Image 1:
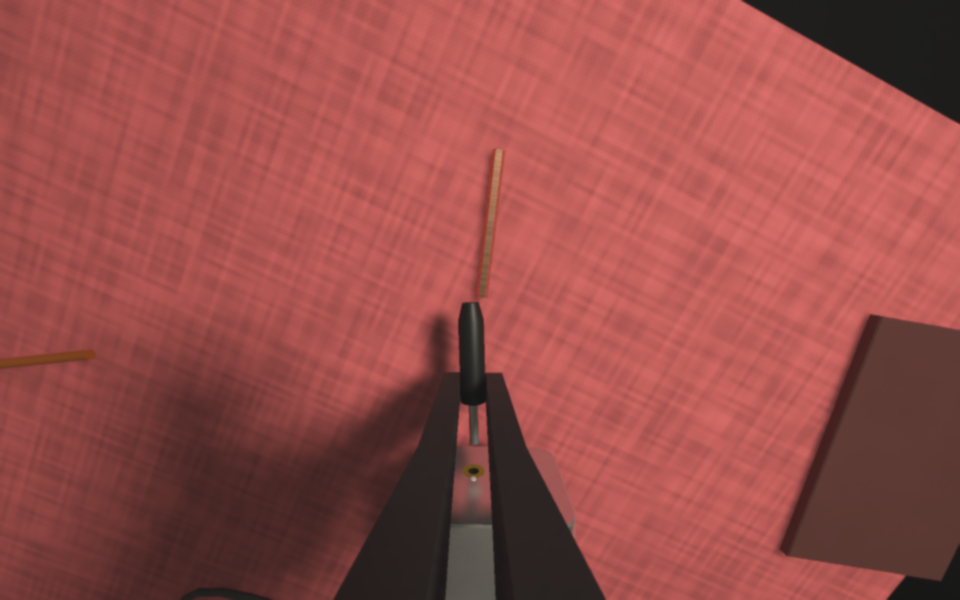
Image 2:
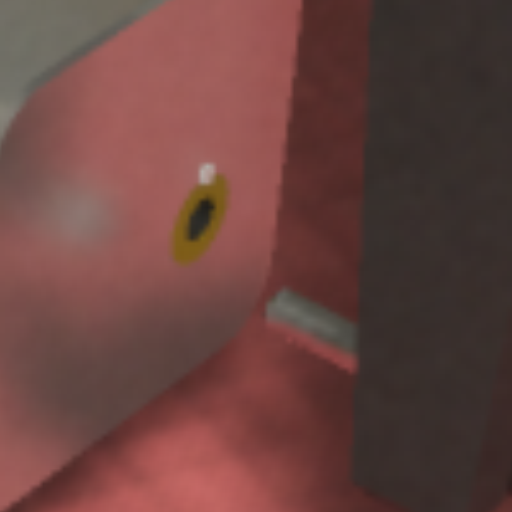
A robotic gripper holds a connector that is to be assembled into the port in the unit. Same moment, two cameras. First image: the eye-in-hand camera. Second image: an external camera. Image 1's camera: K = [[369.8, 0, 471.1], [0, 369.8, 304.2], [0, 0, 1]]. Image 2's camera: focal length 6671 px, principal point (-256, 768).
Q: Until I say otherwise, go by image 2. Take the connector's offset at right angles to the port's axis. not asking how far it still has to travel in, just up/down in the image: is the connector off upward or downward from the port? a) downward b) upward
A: a
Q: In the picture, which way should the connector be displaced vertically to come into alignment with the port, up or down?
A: Up
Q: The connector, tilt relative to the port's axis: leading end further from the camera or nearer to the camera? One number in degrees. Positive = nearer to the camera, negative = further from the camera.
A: 5.0
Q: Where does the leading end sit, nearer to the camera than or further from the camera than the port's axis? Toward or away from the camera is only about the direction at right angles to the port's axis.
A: further
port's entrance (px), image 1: (473, 471)
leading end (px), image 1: (474, 443)
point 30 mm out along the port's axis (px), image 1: (474, 401)
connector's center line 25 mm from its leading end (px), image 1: (472, 384)
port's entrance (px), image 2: (199, 219)
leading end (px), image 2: (273, 305)
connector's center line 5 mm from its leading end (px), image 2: (318, 329)
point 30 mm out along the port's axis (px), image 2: (472, 347)
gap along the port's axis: 9.0 mm
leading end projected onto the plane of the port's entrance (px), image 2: (193, 267)
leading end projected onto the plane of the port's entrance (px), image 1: (474, 463)
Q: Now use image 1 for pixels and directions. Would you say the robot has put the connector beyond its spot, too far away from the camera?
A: Yes
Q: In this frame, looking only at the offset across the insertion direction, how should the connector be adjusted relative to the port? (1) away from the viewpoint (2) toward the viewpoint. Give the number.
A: 2
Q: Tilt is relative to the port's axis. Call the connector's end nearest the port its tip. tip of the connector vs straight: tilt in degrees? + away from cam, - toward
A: -4.9°
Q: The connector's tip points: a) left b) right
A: b
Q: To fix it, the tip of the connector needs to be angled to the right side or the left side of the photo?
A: It needs to be angled to the left side.
